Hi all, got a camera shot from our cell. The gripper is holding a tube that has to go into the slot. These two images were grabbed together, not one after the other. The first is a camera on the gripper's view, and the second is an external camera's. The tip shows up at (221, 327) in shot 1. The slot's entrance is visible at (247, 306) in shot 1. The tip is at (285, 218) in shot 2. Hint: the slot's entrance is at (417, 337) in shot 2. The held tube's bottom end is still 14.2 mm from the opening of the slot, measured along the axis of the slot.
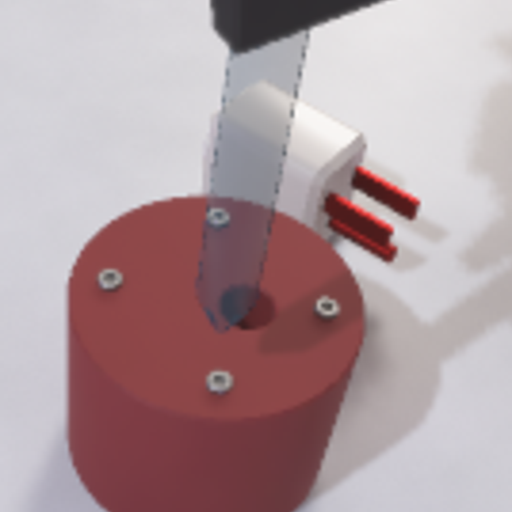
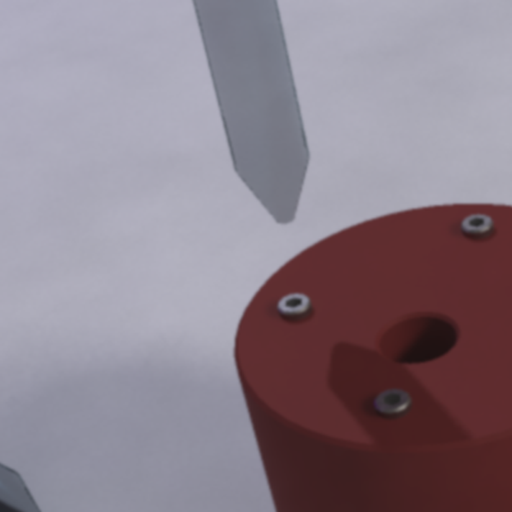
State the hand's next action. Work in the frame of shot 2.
Move the tube 13.9 mm to the right and 12.2 mm toward the viewer. Then guide it straight in.
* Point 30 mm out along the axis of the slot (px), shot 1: (270, 189)
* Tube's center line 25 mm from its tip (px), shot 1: (238, 220)
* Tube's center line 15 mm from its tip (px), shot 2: (262, 118)
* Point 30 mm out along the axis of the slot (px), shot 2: (381, 139)
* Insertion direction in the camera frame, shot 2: [0.08, 0.75, 0.65]
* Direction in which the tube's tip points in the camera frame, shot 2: [0.08, 0.76, 0.65]
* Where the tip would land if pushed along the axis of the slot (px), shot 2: (305, 306)
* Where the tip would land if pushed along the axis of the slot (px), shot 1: (212, 379)
